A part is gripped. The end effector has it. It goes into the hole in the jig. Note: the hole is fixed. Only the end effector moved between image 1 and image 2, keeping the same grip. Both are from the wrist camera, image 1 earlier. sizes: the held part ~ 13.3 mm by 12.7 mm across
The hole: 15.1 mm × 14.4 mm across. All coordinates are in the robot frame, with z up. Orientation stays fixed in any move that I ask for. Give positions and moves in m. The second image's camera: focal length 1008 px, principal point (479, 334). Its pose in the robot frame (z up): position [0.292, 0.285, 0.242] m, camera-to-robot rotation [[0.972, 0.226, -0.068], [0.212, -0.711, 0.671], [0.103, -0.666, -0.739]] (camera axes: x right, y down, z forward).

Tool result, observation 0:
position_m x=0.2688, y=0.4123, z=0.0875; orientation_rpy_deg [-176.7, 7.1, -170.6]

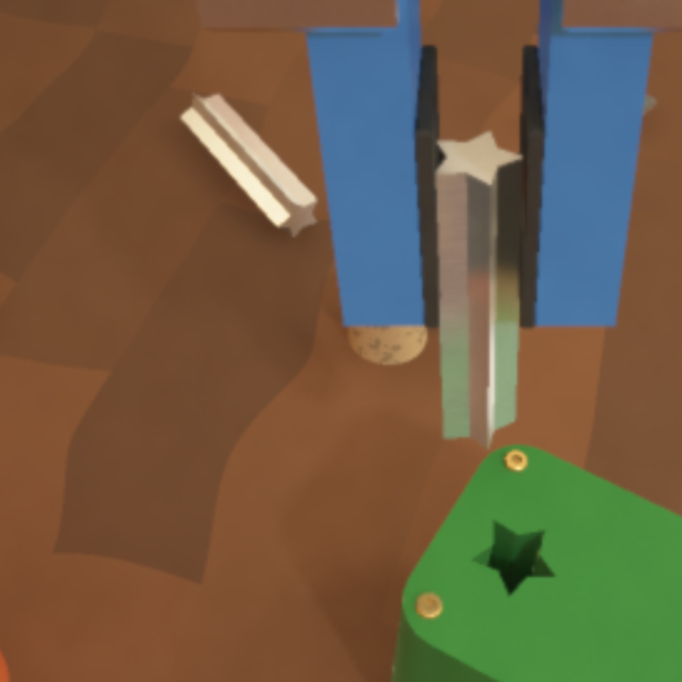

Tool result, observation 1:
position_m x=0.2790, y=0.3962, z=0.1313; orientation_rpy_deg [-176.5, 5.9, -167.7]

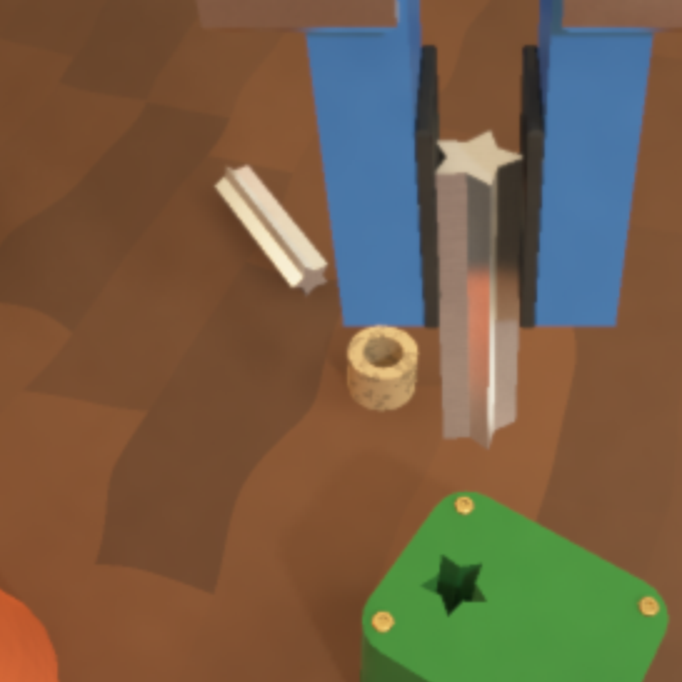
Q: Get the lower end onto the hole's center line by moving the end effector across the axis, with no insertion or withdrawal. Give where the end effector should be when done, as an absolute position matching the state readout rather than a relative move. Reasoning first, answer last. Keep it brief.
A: Now at x=0.2790, y=0.3962, z=0.1313
Move by x=0.0018, y=-0.0034, z=0.0000
x: 0.2790 + 0.0018 = 0.2808
y: 0.3962 - 0.0034 = 0.3928
z: 0.1313 + 0.0000 = 0.1313
Final answer: x=0.2808, y=0.3928, z=0.1313

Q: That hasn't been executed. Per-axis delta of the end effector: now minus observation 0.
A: x=0.0102, y=-0.0161, z=0.0438

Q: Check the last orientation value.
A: [-176.5, 5.9, -167.7]

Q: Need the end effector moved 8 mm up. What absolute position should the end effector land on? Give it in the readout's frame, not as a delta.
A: x=0.2790, y=0.3962, z=0.1393
